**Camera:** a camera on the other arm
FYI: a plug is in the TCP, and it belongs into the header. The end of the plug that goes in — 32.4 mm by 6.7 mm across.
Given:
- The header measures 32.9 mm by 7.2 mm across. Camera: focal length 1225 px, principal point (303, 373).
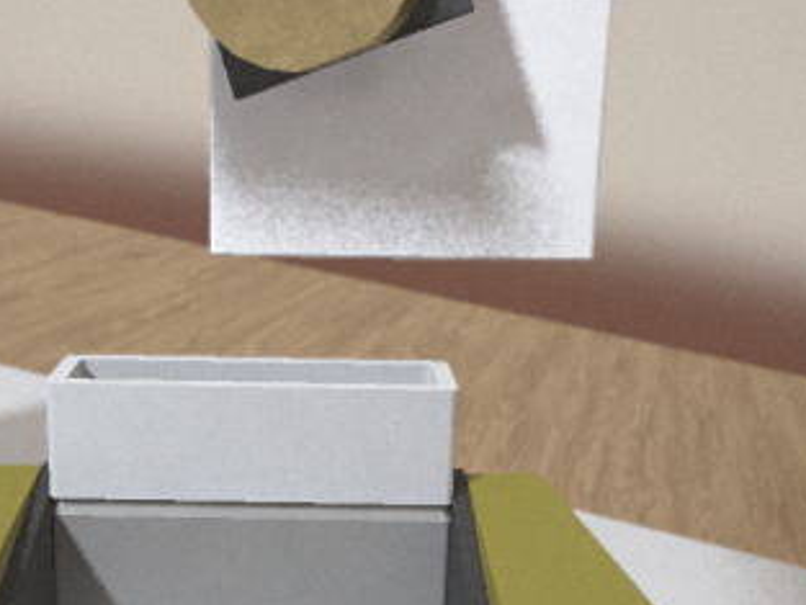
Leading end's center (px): (399, 252)
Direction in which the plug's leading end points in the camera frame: [-0.02, 0.97, 0.26]
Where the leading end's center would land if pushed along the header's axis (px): (394, 379)
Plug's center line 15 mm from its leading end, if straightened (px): (405, 74)

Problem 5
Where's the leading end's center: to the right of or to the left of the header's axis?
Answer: Right

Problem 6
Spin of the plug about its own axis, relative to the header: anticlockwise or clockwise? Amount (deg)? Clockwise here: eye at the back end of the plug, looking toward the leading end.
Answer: Anticlockwise, 1°
